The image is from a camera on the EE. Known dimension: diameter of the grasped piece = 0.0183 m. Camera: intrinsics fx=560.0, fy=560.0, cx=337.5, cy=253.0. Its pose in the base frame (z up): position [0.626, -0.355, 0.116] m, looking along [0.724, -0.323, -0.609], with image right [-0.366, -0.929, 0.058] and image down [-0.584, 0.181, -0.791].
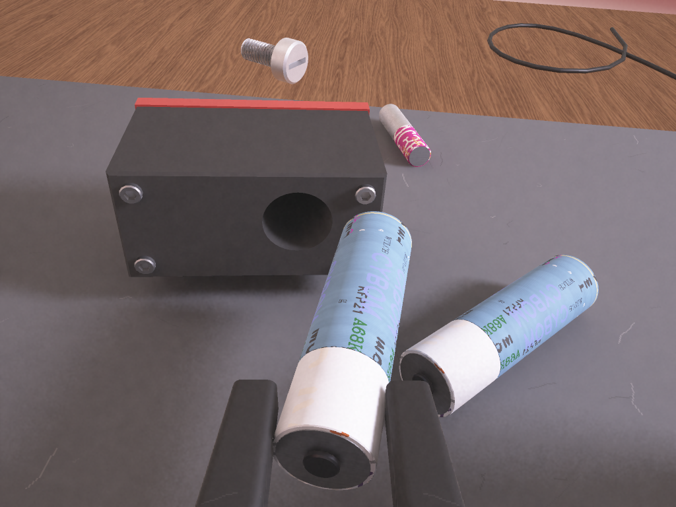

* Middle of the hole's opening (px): (297, 222)
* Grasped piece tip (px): (376, 240)
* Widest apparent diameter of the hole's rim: 70 px
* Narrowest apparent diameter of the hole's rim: 57 px
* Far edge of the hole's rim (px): (302, 249)
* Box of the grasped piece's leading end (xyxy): [342, 210, 411, 268]
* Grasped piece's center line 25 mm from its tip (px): (360, 304)
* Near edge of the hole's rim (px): (291, 193)
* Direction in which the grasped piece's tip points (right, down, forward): [0.19, -0.59, 0.78]
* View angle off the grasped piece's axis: 36°
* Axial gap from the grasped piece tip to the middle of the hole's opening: 10.0 mm
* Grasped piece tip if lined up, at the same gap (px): (298, 244)
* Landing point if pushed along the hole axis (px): (371, 218)
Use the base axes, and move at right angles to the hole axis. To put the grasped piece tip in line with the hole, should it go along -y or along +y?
+y
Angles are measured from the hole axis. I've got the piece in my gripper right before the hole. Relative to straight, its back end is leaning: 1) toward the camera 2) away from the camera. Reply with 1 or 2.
1
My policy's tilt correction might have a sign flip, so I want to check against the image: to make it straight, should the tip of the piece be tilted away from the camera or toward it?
The tip should be tilted toward the camera.
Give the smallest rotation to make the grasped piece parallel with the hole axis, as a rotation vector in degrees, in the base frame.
[0, 0, 16]
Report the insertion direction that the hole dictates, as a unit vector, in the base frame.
[0.96, -0.29, 0.00]
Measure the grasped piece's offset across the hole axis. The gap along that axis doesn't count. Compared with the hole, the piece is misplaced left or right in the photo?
Right
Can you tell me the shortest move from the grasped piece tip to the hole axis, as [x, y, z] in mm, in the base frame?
[5.8, 19.4, -1.3]
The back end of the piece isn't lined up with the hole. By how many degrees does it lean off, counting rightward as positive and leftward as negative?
-16°
